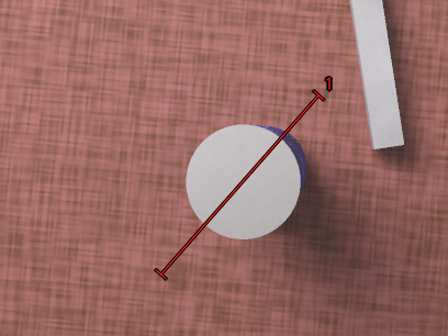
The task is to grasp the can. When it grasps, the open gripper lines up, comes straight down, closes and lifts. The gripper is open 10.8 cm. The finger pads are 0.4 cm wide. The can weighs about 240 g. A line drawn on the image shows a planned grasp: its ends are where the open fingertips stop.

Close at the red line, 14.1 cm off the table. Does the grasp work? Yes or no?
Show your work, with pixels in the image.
Open fingertips: (160, 274) and (318, 95)
Way in: clear.
Between the pads: nothing. They close 0.7 cm short of it.
Answer: No
